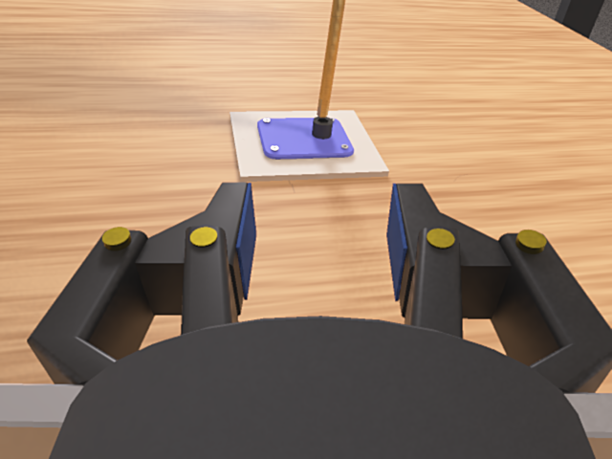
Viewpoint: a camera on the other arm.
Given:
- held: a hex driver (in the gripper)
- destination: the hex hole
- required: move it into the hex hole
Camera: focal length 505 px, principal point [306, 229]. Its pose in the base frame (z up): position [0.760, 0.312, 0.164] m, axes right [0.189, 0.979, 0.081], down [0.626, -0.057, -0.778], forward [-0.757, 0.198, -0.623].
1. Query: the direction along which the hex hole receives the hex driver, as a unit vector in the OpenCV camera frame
[-0.08, 0.78, 0.62]

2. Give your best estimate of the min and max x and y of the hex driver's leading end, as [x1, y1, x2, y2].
[316, 113, 327, 117]

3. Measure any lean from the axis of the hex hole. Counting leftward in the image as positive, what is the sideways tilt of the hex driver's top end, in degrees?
-2°

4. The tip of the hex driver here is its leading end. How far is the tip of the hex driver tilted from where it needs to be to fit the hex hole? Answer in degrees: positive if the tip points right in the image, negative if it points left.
-2°

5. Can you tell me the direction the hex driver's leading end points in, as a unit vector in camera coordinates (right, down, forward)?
[-0.12, 0.81, 0.58]

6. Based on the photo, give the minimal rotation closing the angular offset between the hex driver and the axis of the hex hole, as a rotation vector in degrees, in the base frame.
[3, 3, 0]

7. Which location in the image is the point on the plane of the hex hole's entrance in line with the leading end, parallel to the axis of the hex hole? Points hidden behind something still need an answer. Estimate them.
[321, 118]

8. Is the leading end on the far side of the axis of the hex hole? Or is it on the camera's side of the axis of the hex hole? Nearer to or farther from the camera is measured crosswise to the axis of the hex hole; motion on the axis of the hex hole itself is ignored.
far side

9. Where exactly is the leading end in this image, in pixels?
[322, 115]

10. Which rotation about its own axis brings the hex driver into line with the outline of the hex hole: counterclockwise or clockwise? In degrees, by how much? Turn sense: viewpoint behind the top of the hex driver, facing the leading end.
Can't tell exactly from this view: probably between 8 deg clockwise and 34 deg counterclockwise. I'd look again from closer, or from another side.

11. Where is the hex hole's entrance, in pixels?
[323, 120]

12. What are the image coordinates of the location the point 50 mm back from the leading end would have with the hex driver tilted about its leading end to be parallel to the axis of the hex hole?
[332, 19]

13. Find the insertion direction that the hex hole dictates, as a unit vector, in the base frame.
[0.00, 0.00, -1.00]

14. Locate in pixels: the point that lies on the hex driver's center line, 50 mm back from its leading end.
[336, 18]

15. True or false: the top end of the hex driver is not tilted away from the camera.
False

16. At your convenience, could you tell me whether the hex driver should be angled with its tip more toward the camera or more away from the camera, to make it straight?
Away

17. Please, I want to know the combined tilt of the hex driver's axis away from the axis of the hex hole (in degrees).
4 deg
